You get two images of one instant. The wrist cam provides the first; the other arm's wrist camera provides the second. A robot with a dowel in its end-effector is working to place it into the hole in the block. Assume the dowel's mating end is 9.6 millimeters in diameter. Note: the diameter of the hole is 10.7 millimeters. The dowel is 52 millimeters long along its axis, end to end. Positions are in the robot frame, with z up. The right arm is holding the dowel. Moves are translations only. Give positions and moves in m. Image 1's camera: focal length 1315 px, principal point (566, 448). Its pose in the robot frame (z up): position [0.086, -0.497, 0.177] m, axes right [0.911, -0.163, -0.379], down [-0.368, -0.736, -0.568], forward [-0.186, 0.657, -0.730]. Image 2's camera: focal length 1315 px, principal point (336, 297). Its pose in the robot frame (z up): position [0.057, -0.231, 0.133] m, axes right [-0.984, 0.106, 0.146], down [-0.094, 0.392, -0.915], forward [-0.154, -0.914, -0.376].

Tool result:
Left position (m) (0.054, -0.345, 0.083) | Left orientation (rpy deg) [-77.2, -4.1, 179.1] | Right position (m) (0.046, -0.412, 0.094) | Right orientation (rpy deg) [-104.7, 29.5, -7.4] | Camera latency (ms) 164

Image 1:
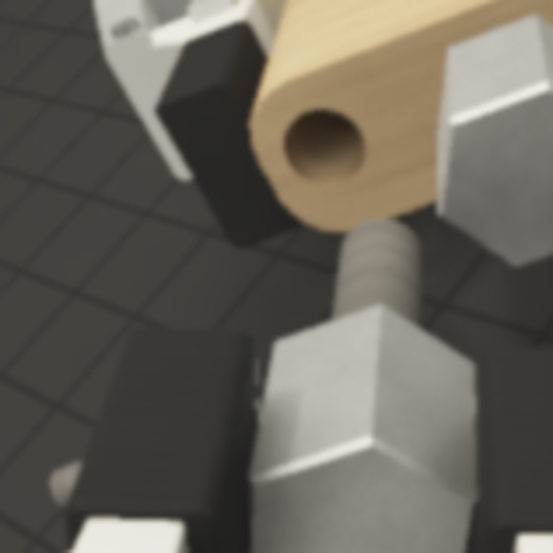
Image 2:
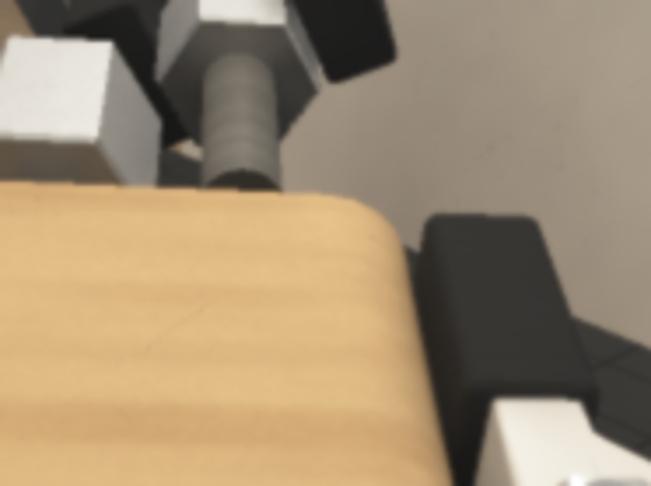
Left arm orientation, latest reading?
[-77.2, -4.1, 179.1]
